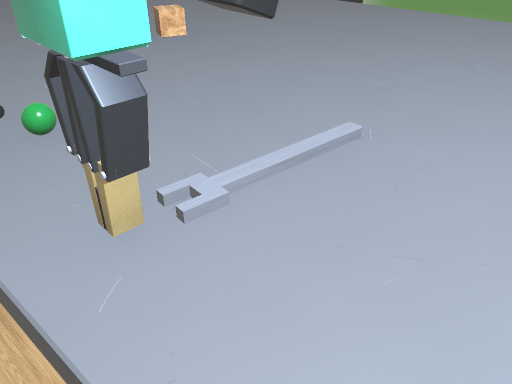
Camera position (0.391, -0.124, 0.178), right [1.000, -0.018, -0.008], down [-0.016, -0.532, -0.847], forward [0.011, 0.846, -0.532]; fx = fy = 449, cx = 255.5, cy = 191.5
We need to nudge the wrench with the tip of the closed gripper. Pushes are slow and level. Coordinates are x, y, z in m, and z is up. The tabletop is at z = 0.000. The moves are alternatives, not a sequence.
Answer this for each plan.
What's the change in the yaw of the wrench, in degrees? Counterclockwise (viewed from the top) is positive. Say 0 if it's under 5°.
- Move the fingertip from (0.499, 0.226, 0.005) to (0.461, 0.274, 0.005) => 21
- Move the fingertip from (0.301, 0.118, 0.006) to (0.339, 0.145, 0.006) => 0
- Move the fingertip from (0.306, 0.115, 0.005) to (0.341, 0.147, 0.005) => 0
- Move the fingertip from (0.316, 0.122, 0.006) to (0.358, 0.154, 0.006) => 0
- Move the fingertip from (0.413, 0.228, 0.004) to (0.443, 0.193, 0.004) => -25
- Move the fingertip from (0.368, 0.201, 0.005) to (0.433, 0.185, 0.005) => 0
